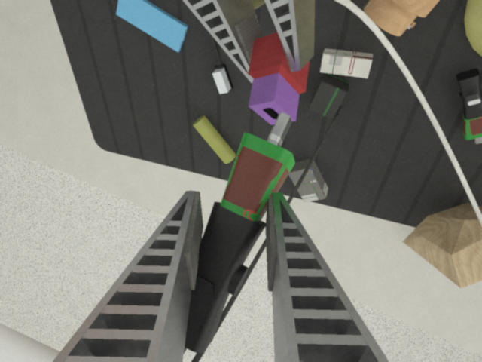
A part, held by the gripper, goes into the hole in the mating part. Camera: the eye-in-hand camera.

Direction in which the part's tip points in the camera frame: [0.42, -0.91, 0.00]
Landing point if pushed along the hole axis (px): (292, 75)

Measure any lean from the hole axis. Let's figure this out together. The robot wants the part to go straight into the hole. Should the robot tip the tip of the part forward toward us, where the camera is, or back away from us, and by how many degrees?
Back away from us, 14 degrees.

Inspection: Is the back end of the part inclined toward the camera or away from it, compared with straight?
The back end is inclined 14° away from the camera.

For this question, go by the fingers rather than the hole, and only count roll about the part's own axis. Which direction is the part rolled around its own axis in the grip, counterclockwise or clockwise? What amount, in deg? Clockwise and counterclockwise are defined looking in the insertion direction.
Counterclockwise, 12 degrees
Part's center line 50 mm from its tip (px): (207, 285)
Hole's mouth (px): (272, 113)
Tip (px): (286, 117)
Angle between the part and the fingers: 53 degrees

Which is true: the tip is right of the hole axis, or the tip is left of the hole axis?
Right

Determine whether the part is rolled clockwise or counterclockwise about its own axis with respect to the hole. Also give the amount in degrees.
Clockwise, 29 degrees

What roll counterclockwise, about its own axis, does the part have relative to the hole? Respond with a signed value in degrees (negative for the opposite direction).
-29

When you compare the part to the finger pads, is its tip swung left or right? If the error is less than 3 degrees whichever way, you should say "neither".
Right

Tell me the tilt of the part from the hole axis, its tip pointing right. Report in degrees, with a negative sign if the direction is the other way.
16

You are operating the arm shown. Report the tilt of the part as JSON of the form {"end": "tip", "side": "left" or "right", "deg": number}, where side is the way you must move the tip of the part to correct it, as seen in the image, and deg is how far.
{"end": "tip", "side": "left", "deg": 16}
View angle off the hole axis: 63 degrees
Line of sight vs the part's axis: 77 degrees

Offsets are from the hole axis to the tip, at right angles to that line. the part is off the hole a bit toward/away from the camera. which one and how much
toward, 24.4 mm

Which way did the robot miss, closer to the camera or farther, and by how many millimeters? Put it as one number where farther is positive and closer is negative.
-24.4 mm

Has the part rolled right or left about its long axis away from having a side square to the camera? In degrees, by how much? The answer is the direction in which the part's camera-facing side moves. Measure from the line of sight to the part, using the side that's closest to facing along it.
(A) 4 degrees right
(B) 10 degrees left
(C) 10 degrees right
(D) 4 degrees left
B
